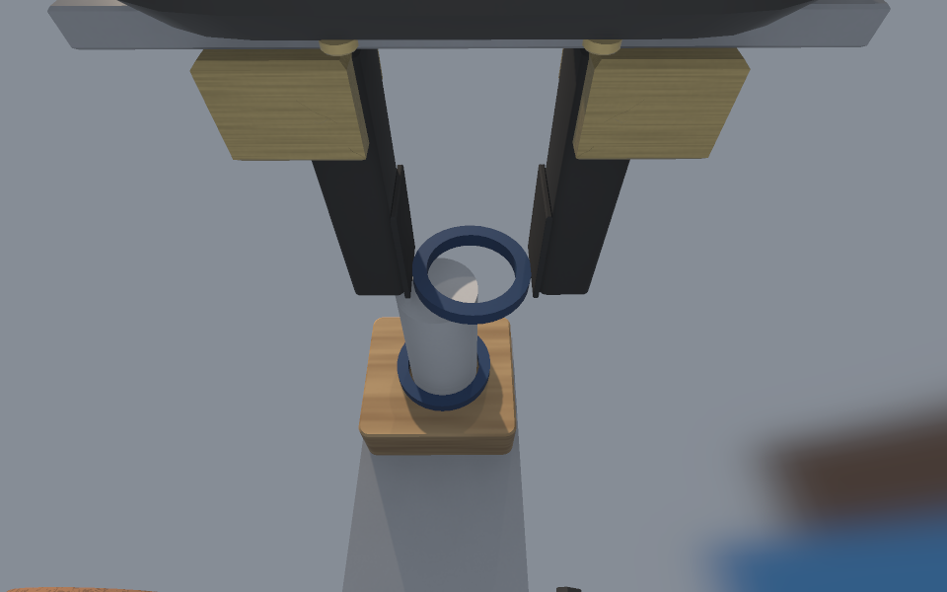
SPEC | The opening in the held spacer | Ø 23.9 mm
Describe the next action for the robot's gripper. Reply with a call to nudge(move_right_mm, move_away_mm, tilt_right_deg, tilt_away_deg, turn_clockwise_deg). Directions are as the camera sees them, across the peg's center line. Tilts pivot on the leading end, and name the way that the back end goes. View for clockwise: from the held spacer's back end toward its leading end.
nudge(-9.5, -2.9, -2, -1, 0)
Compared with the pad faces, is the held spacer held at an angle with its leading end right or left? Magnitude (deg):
2.0° left
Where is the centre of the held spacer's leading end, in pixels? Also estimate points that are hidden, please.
(471, 277)
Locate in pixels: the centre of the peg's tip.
(436, 289)
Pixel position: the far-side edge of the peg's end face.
(436, 257)
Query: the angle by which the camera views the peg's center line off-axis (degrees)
37.7
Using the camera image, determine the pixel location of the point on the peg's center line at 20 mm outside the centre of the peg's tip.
(431, 237)
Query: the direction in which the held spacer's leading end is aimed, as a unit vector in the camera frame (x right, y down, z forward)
[-0.03, 0.61, 0.79]
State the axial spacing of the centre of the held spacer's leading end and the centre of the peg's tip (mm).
0.7
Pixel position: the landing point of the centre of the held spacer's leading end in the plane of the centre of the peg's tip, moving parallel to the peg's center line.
(471, 278)
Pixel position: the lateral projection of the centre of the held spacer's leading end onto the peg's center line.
(436, 287)
